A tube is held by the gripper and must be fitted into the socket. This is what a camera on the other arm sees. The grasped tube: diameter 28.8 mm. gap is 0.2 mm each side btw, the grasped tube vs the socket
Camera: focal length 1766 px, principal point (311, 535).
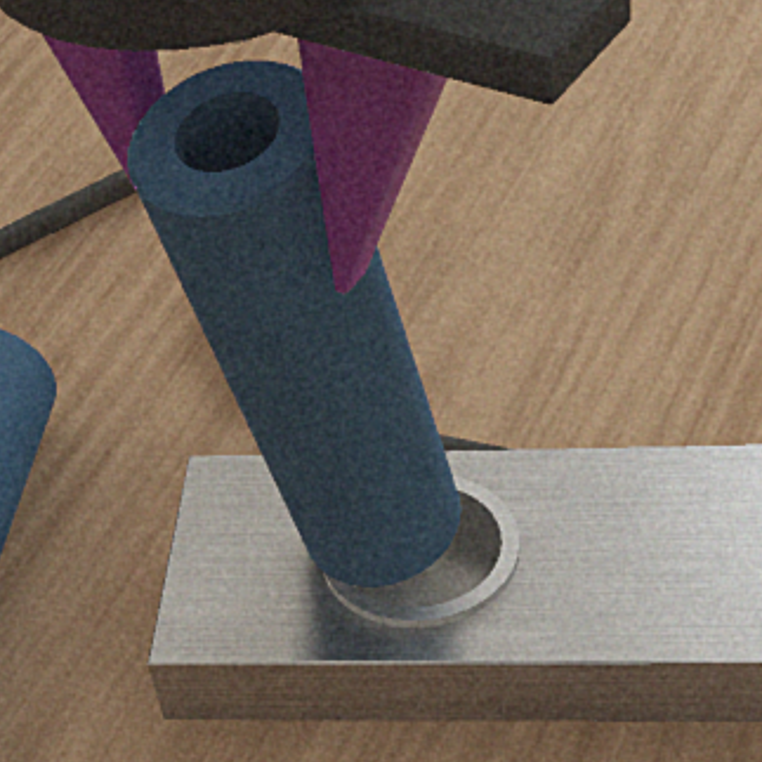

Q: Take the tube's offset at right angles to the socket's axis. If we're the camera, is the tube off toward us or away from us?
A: away from us

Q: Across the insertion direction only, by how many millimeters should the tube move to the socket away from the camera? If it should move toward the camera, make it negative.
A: -4.6 mm

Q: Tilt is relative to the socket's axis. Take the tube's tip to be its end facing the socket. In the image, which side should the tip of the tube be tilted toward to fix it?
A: Left

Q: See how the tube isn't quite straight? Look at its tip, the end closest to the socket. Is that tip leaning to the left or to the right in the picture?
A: Right

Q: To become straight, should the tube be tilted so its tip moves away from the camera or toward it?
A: It should be tilted so its tip moves toward the camera.

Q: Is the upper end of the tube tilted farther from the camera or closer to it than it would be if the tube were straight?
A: closer

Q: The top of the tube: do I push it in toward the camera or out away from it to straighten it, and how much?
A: Out away from the camera, 9 degrees

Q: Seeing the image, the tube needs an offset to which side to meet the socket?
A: The right

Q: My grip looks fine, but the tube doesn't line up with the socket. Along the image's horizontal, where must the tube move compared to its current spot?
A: To the right of it.

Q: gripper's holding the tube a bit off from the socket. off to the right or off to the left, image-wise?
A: to the left
